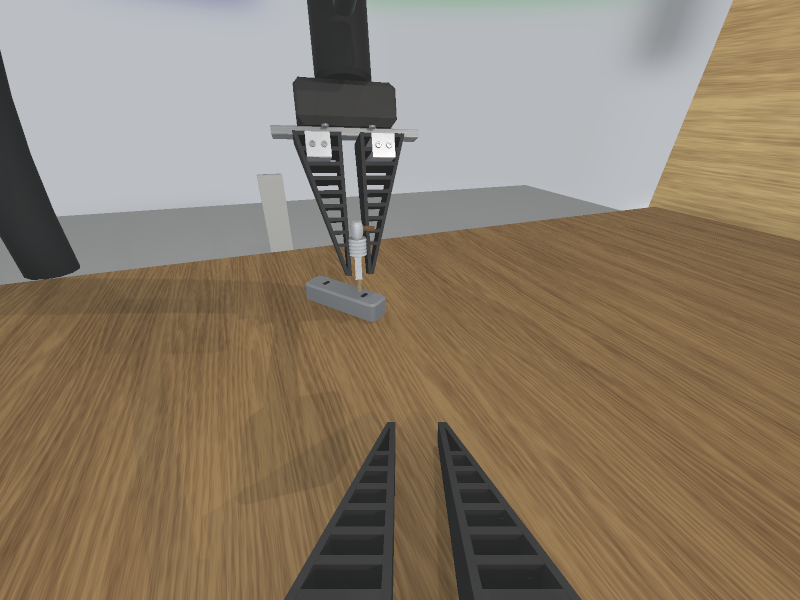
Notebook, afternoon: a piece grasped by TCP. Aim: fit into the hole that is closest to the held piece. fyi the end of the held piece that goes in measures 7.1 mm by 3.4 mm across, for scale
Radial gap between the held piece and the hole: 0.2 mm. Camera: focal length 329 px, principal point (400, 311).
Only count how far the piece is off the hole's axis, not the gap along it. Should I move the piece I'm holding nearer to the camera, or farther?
I should move it nearer.
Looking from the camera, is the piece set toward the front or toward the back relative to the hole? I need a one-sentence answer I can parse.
It is set toward the back.
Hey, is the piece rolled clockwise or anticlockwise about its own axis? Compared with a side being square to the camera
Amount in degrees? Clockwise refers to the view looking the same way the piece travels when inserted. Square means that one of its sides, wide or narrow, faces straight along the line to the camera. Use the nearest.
Hard to tell from this view: somewhere between 13 degrees clockwise and 42 degrees anticlockwise. I'd look again from closer, or from another side.
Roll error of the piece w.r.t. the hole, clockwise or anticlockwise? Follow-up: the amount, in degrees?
Hard to tell from this view: somewhere between 6 degrees clockwise and 48 degrees anticlockwise. I'd look again from closer, or from another side.
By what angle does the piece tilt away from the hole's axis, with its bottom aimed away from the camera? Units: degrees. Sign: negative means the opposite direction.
-6
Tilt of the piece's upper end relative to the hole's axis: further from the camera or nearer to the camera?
further
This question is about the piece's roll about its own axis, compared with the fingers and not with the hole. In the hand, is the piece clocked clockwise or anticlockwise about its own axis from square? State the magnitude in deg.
Can't tell exactly from this view: somewhere between 32 degrees clockwise and 22 degrees anticlockwise. A closer look or another angle would help.
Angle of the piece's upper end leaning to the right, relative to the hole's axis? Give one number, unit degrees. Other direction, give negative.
0
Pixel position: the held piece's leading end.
(359, 290)
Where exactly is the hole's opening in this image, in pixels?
(364, 295)
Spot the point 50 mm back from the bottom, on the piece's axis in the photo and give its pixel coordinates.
(356, 230)
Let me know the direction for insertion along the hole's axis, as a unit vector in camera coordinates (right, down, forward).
[-0.03, 0.85, 0.52]
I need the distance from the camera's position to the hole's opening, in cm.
27.7 cm
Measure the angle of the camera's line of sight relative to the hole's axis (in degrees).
62 degrees
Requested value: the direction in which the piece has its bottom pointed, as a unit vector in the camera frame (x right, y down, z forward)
[-0.01, 0.91, 0.42]
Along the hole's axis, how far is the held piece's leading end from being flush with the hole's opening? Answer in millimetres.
2.9 mm
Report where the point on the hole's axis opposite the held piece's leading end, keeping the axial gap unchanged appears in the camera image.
(364, 292)
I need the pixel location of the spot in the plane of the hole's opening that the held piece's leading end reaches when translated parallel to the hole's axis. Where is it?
(359, 293)
